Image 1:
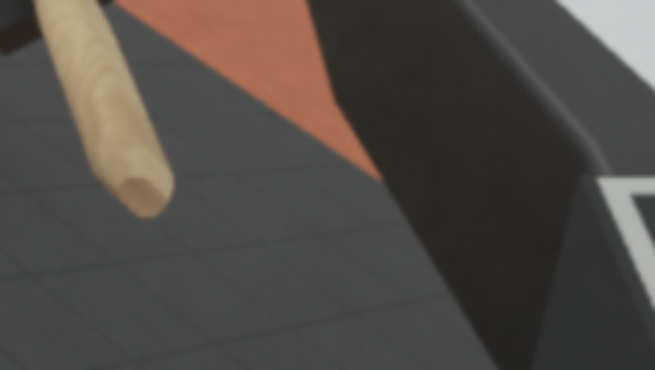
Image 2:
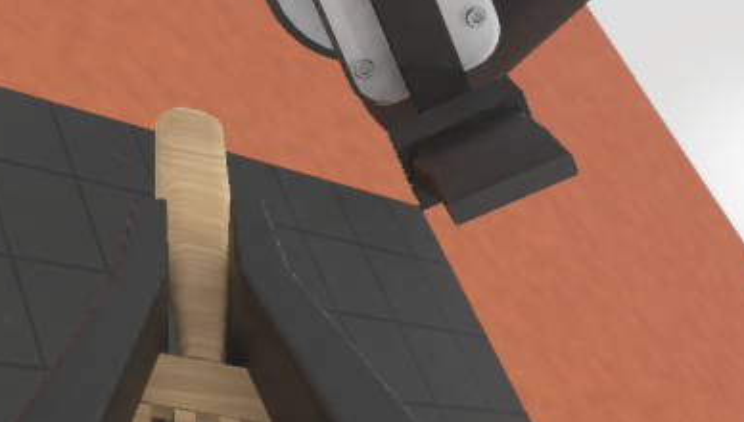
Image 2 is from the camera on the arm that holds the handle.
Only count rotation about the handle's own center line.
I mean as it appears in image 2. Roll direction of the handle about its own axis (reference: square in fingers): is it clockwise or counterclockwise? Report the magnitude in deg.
clockwise, 12°
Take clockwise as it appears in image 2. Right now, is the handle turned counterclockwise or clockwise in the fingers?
clockwise
